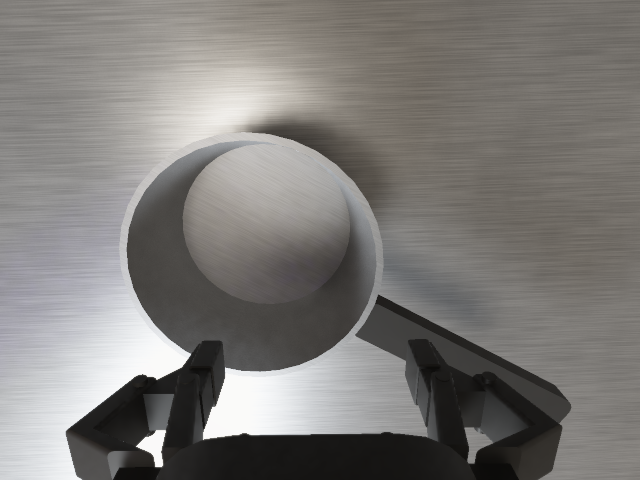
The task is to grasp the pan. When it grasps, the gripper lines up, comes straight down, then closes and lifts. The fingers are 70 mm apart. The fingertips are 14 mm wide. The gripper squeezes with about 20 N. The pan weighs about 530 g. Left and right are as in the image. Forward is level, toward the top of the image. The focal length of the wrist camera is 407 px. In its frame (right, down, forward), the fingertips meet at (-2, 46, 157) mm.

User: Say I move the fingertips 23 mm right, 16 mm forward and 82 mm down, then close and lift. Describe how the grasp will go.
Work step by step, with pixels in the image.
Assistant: Open fingertips: (293, 247) and (417, 246)
Their height above the table: 35 mm
Way in: clear.
The fingers overlap it by 32 mm from their tips.
Width at the pads: 6 mm
Once gripped, the pads press on it about 5° from head-on.
Weight: about 530 g
Center of mass: (276, 248), 52 mm horizontally from the middle of where it's gripped
The pads can hold that.
Answer: It's held firmly, and lifts cleanly.
